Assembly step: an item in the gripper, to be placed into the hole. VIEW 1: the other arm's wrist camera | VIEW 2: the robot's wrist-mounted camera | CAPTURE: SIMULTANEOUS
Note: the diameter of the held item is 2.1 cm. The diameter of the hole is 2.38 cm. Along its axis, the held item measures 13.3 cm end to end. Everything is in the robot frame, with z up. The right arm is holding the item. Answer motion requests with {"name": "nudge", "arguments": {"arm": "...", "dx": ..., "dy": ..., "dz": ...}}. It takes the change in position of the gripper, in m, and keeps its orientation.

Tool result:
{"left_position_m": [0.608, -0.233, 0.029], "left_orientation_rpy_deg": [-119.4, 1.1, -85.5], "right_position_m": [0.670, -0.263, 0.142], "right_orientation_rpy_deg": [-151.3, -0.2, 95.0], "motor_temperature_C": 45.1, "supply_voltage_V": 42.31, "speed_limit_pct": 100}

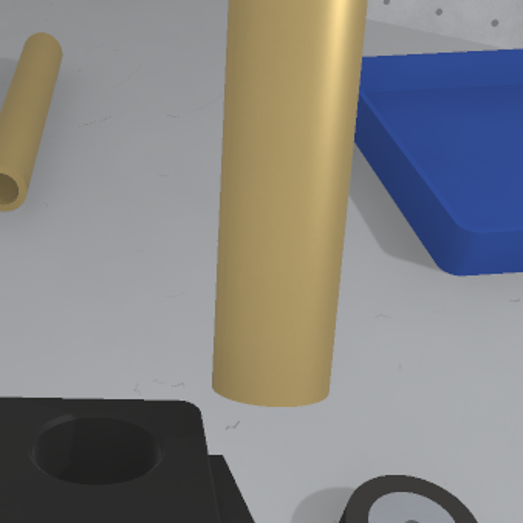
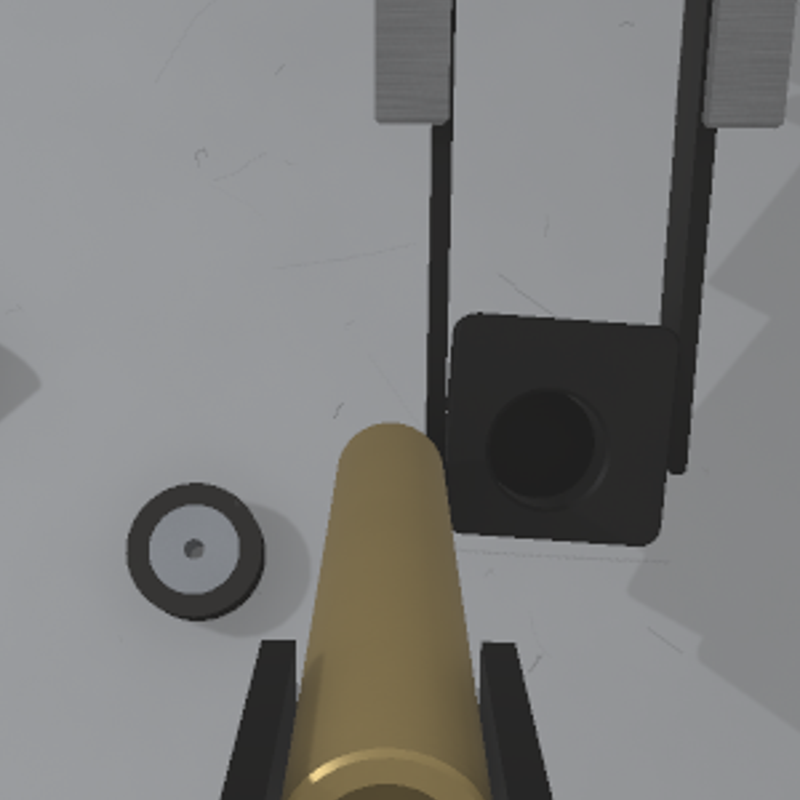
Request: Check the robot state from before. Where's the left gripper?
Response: [0.608, -0.233, 0.029]

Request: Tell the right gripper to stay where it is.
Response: {"name": "nudge", "arguments": {"arm": "right", "dx": 0.000, "dy": 0.000, "dz": 0.000}}

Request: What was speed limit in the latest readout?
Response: 100%
